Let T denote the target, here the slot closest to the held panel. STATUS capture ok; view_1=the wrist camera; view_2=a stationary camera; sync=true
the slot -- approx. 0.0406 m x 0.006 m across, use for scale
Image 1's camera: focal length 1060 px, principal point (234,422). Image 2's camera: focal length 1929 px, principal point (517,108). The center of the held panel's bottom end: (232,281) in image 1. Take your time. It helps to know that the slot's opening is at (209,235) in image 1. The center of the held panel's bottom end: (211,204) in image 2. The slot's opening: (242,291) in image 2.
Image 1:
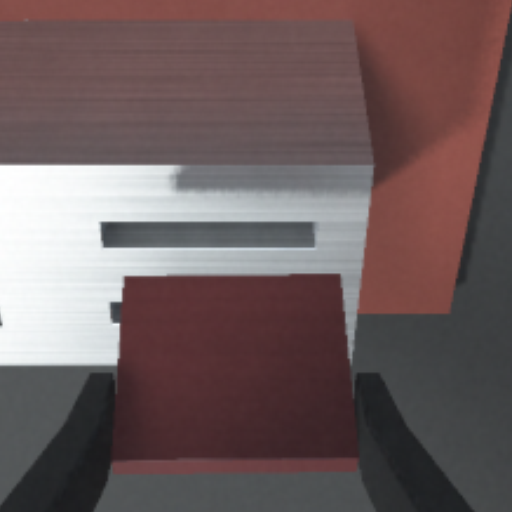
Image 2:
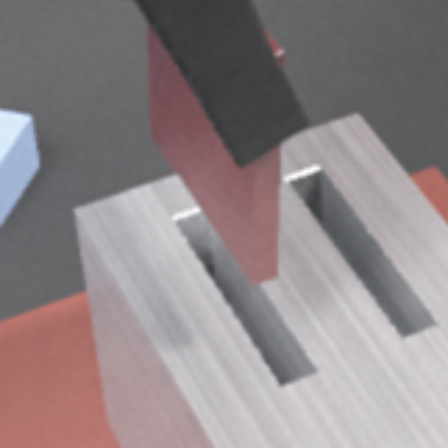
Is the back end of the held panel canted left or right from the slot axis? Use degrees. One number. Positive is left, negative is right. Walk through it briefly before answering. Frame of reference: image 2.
Leading end at (211,204)
10 mm back along its center line: (211,151)
If it were straight, that would be at (206,153)
The difference has a component of 5.3 px right
At about 6.97 px/mm, that's 5.3 / 6.97 = 0.8 mm
Its back end leans asin(0.8 / 10) = 5° that way, so its leading end points left
Final answer: -5
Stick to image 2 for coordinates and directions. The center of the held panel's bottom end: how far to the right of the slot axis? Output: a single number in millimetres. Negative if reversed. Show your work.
Leading end at (211,204), slot at (242,291)
Gap along the axis ≈ 15.4 mm
Pushed straight in, it lands at (218,278)
Its miss has a component of 22.9 px left
Scale that way ≈ 6.61 px/mm
Offset = 22.9 / 6.61 = 3.5 mm
Final answer: -3.5
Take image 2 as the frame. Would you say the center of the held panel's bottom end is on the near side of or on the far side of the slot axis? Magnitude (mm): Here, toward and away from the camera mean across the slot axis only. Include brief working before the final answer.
Image 2: leading end at (211,204), slot at (242,291)
Image 1: leading end at (232,281), slot at (209,235)
Let g be the gap along the axis, d the offset away from image 2's camera, and s the offset to the right in image 2
s ≈ -3.5 mm
In image 2 it looks 13.4 mm out along the axis: 0.71 g + 0.7 d + 0.01 s = 13.4
In image 1 it looks 4.3 mm across the axis (right is positive): 0.95 d - 0.31 s = 4.3
Solving: g = 15.6 mm, d = 3.4 mm
Final answer: Far side, 3.4 mm
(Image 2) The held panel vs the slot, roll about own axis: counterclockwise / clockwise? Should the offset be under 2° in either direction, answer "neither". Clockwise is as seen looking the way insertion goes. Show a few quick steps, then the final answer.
Across its leading end, its midline runs from (198,207) to (223,200)
Matched to the slot, that would run from (198,207) to (223,200)
So it's rolled about 0°
Final answer: neither
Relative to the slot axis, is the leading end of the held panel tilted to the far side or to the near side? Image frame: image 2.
Near side
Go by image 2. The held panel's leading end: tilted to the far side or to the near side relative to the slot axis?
Near side
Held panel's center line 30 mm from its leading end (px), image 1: (234,417)
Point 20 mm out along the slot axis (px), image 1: (207,307)
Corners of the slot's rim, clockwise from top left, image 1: (100,223), (317,222), (315,248), (103,248)
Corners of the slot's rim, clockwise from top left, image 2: (172,218), (207,206), (318,371), (280,386)
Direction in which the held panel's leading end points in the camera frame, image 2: [-0.10, 0.80, 0.59]
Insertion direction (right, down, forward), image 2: [-0.03, 0.77, 0.64]
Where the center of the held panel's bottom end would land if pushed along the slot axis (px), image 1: (232,226)
